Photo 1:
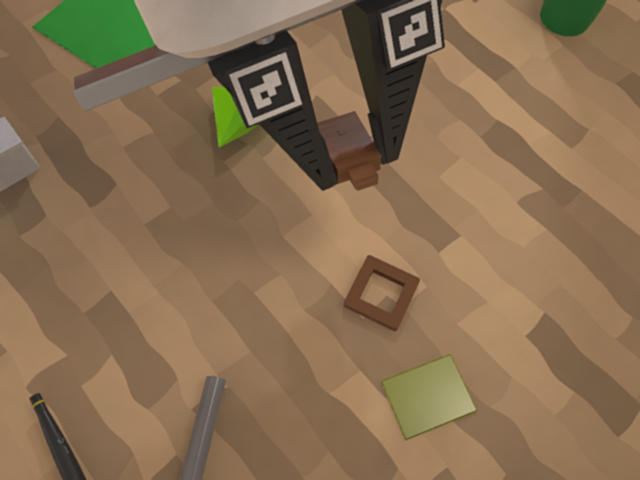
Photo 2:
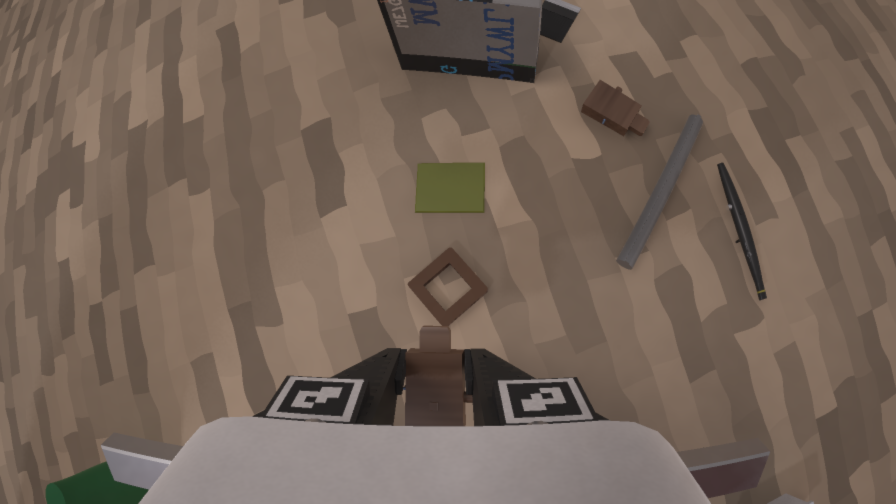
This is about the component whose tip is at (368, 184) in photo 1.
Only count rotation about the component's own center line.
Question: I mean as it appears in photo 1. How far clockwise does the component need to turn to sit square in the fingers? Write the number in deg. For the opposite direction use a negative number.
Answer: -7.4
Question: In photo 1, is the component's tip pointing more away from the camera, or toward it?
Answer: Toward
